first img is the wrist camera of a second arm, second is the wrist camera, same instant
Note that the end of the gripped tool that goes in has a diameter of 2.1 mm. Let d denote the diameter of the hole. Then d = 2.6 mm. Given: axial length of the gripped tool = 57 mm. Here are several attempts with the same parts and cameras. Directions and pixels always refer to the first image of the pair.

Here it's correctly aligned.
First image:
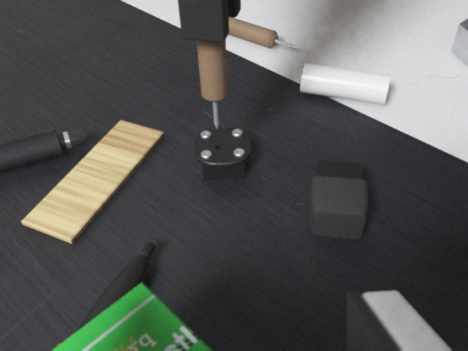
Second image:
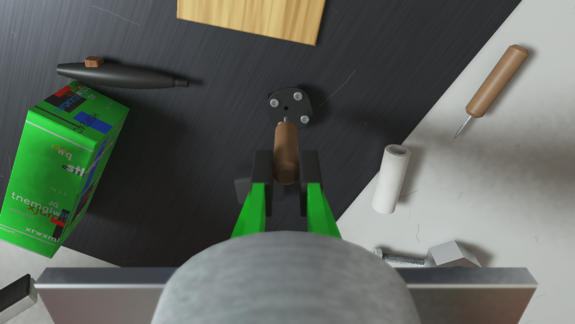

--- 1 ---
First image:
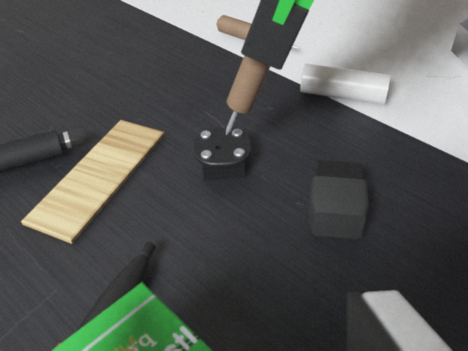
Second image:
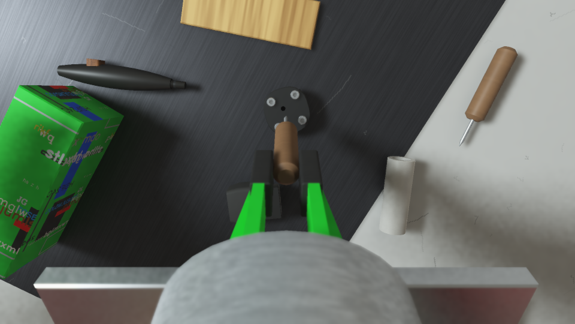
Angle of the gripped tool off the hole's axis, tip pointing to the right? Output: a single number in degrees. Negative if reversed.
-19

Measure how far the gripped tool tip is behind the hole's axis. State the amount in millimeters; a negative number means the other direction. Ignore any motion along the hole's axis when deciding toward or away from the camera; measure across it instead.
0.6
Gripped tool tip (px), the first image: [226, 134]

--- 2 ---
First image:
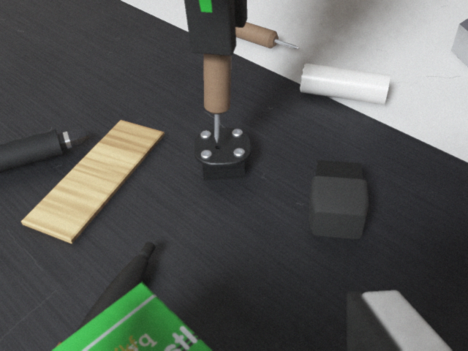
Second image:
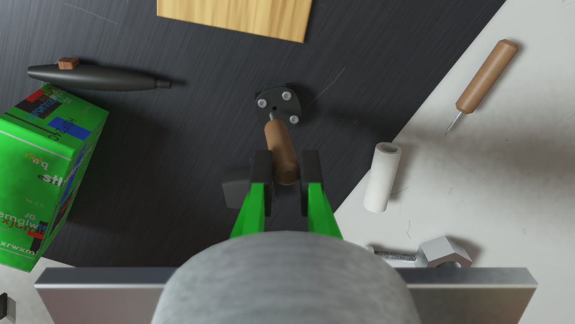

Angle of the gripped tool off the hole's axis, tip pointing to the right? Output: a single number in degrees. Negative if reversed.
-3

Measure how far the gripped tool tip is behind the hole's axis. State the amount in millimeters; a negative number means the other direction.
-2.0
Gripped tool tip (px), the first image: [217, 142]
